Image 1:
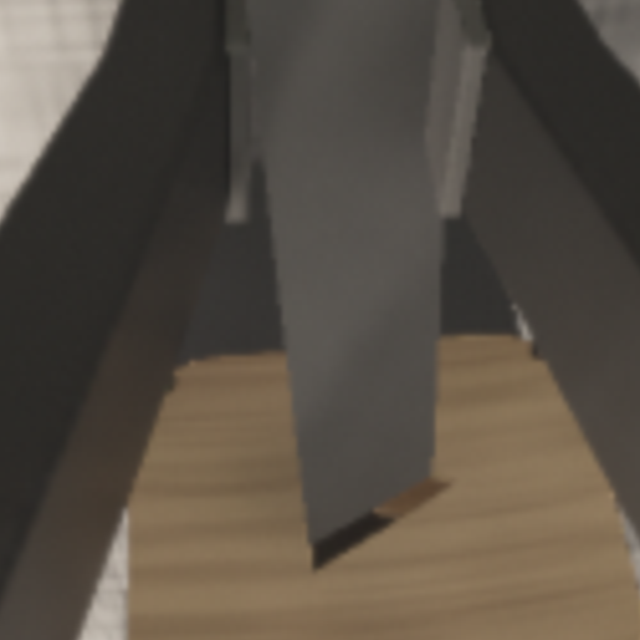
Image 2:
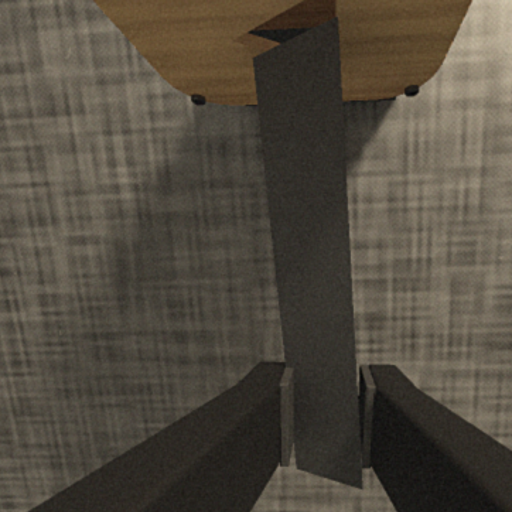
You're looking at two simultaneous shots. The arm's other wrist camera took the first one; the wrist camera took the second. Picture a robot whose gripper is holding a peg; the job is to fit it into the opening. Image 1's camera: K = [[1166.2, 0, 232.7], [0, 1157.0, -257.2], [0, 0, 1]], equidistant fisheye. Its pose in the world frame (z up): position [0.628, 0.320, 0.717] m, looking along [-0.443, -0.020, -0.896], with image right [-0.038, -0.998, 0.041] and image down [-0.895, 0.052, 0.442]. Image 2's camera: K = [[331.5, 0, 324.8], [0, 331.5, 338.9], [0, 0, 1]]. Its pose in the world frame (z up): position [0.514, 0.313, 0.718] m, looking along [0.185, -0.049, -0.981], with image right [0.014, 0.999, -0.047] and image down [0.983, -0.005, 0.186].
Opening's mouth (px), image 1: (358, 491)
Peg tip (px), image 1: (348, 482)
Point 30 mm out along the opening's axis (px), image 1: (367, 393)
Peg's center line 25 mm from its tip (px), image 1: (343, 392)
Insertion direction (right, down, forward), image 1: [0.04, 0.90, 0.44]
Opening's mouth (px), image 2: (301, 37)
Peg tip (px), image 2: (308, 52)
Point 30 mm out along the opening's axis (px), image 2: (304, 184)
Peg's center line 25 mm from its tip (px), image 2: (317, 175)
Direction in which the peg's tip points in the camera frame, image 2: [-0.07, -0.97, -0.24]
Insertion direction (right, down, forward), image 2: [-0.01, -0.98, -0.19]
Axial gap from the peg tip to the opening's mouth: 2.7 mm
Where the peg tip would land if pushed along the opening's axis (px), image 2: (308, 38)
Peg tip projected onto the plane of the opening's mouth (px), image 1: (347, 490)
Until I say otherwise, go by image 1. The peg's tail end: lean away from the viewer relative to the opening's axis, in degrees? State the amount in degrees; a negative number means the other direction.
+2.9
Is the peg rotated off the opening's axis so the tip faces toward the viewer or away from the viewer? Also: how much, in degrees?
2.9° toward
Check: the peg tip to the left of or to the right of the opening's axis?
Left
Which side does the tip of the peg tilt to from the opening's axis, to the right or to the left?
Right
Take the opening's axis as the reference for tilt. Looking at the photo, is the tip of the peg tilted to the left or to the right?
To the right.
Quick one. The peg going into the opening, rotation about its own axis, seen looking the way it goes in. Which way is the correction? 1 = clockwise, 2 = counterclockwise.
2
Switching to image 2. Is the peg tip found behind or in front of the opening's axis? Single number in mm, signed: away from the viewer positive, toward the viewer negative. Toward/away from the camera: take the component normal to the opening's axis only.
+0.3
